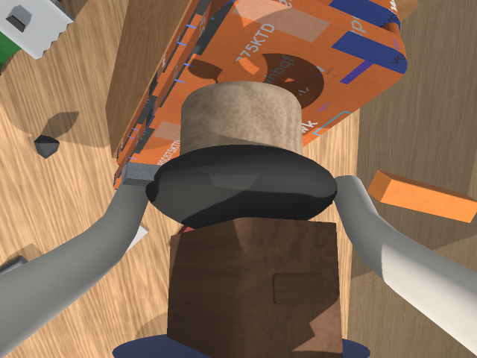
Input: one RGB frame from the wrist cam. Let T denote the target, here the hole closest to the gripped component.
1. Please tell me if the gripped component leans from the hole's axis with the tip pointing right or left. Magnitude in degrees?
right, 0.3 deg
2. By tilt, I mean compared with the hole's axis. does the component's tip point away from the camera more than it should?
no
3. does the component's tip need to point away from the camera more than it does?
yes
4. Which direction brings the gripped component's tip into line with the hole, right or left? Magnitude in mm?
right, 7.9 mm
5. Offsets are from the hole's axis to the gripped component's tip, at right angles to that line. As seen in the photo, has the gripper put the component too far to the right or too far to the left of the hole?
It has put it too far to the left.
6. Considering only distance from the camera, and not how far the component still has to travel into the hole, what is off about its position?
It is too close to the camera
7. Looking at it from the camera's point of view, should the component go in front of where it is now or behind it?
behind
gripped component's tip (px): [241, 106]
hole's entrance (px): [269, 88]
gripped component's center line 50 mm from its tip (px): [241, 302]
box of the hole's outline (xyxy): [215, 53, 324, 116]
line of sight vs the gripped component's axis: 67.3 deg
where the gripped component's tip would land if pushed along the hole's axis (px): [241, 66]
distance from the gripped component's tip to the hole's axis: 13.5 mm
